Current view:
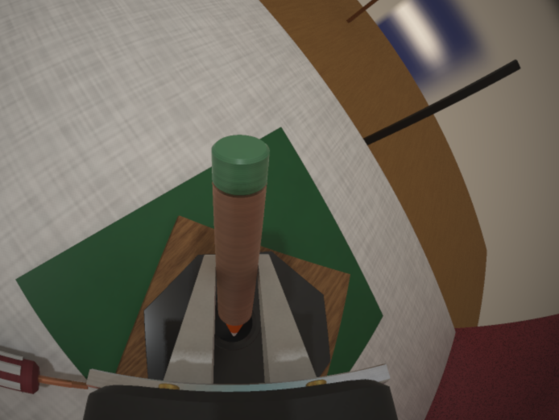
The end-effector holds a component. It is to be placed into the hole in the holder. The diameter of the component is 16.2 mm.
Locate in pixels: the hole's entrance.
[233, 323]

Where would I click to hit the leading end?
[234, 334]

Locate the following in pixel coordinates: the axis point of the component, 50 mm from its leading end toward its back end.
[236, 287]

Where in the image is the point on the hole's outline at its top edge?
[233, 303]

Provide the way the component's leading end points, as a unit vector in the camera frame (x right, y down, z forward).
[0.00, 0.86, 0.51]

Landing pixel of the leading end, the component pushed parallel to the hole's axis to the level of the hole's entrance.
[232, 334]

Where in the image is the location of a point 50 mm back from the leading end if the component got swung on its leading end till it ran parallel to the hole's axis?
[262, 346]

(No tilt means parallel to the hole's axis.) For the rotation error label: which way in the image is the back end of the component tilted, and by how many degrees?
Left, 10°

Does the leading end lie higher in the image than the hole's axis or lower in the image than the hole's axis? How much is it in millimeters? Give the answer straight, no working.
lower, 6.6 mm

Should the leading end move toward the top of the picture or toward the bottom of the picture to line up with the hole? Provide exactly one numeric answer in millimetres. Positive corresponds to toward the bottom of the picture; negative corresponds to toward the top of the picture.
-6.6

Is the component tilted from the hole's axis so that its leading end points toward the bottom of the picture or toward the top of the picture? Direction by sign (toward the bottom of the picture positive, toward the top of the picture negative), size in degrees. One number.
31

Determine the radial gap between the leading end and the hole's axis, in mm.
6.6 mm
